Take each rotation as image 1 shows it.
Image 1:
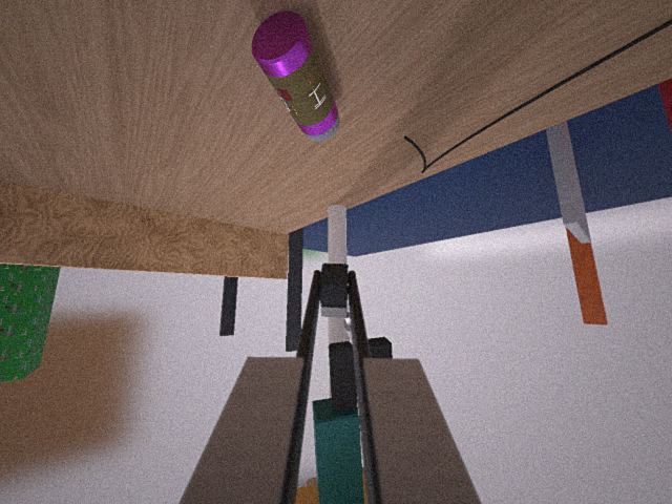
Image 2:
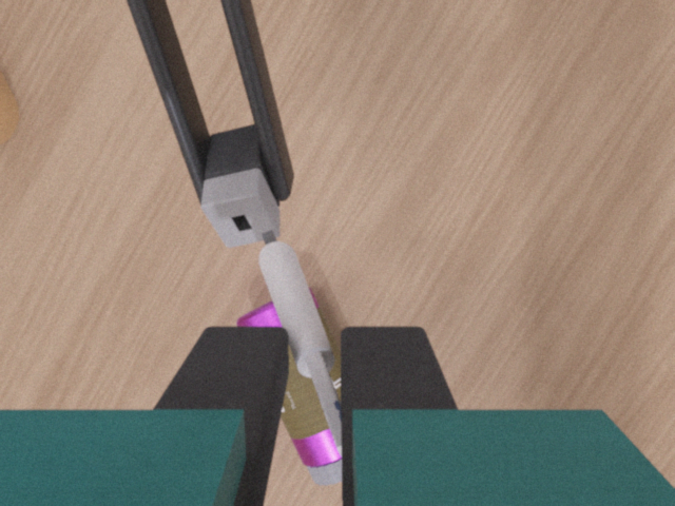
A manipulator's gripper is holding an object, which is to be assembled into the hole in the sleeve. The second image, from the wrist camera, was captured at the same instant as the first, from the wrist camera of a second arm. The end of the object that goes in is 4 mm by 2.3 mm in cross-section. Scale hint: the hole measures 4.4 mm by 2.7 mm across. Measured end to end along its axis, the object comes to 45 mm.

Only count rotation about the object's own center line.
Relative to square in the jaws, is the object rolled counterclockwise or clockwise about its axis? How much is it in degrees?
Clockwise, 11°

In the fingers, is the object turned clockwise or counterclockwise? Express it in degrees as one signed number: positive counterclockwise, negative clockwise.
-11
